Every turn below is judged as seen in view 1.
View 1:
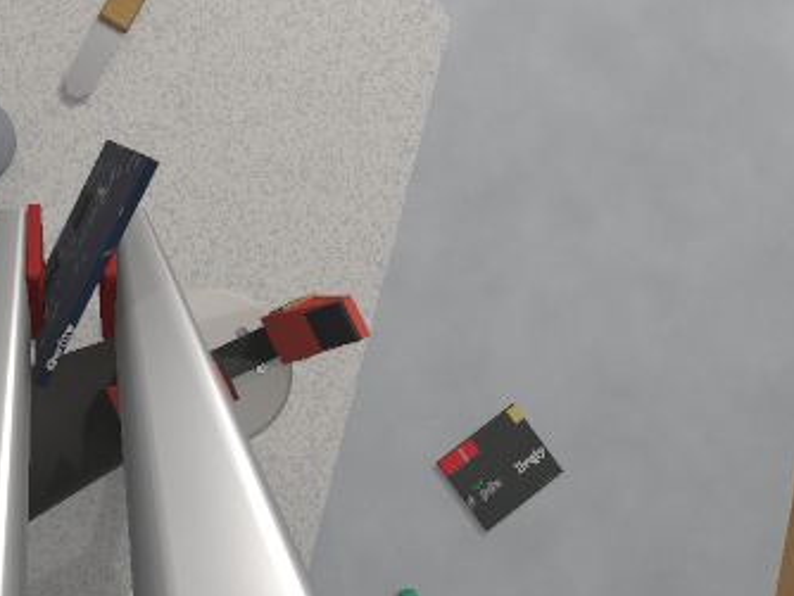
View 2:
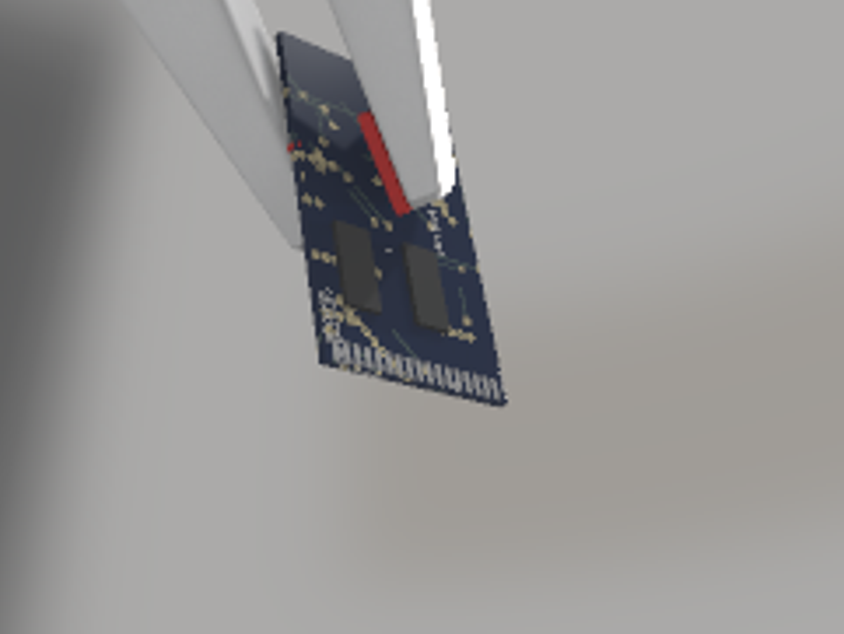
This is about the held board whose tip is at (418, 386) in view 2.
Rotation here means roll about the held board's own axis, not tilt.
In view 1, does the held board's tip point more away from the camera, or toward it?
Away
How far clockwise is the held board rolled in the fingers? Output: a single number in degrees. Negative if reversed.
+27.5
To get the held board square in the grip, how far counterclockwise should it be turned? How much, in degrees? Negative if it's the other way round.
+27.5
